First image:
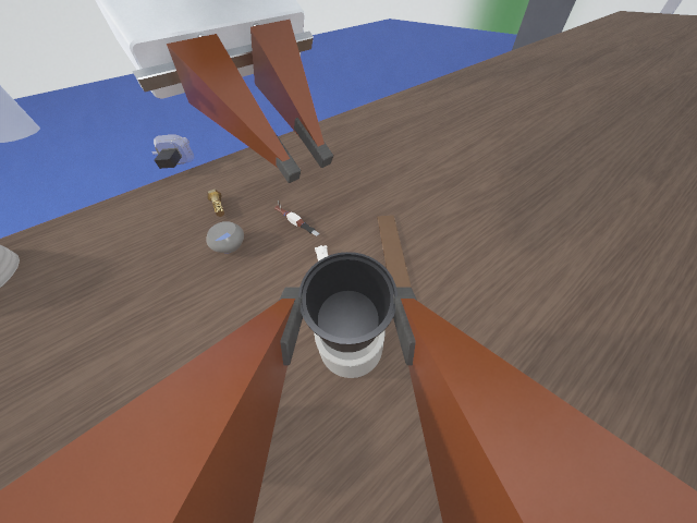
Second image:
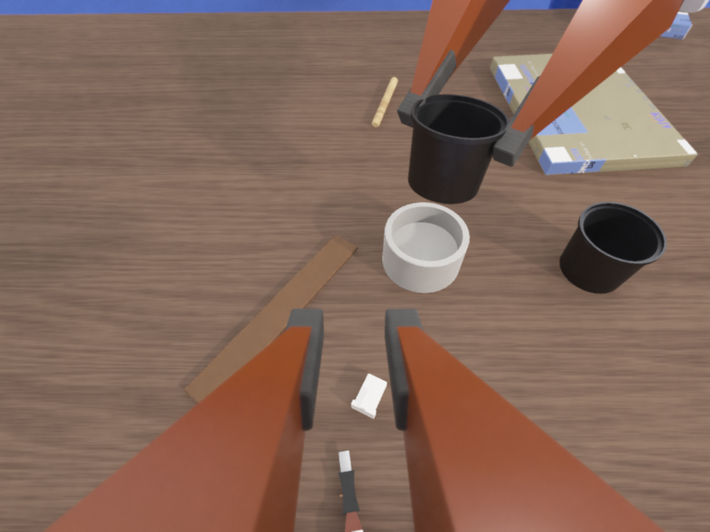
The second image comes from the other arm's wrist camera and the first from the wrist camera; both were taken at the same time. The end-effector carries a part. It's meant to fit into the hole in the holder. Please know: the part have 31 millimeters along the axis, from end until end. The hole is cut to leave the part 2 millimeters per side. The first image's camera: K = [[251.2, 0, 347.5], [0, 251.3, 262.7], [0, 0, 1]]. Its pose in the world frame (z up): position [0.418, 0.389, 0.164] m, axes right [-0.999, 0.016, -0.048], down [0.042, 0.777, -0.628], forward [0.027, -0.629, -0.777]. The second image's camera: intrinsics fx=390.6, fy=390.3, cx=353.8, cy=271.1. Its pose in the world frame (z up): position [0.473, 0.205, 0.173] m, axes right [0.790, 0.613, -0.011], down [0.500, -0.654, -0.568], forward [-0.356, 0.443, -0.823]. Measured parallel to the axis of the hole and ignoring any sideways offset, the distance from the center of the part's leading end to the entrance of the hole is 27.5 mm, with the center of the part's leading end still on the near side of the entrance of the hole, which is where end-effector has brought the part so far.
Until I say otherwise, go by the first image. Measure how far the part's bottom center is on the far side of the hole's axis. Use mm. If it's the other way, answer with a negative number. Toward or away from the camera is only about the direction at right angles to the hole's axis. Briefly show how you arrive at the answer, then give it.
The first image: bottom at (348,319), hole at (349,329)
The second image: bottom at (443,182), hole at (426,232)
Let g be the gap along the axis, d the offset away from the first image's camera, and s the offset to the right in the first image
s ≈ -0.1 mm
In the first image it looks 5.0 mm out along the axis: 0.41 g + 0.91 d = 5.0
In the second image it looks 23.1 mm out along the axis: 0.66 g - 0.71 d + 0.23 s = 23.1
Solving: g = 27.6 mm, d = -6.9 mm
=> -6.9
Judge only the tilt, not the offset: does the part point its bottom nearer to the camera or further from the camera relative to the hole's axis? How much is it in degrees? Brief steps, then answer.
If it were straight, the part would be seen about 27° from end-on
It's seen about 18° from end-on
Its upper end leans 27 - 18 = 9° nearer to the camera, so its bottom points further from the camera
=> 9 deg further
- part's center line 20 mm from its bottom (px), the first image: (348,304)
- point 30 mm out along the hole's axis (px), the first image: (346,304)
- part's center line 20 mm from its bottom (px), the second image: (453,141)
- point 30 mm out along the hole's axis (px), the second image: (436,187)
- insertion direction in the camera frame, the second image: [0.01, 0.57, 0.82]
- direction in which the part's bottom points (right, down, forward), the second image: [-0.04, 0.68, 0.73]
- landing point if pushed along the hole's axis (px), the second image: (433,223)
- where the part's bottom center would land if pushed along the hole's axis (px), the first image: (350,340)
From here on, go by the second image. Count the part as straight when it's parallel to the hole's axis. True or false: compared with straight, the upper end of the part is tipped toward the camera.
False
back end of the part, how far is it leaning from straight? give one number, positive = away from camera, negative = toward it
+9°
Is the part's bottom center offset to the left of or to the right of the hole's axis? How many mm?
2.2 mm right
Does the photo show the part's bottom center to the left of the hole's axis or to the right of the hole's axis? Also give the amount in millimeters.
2.2 mm right
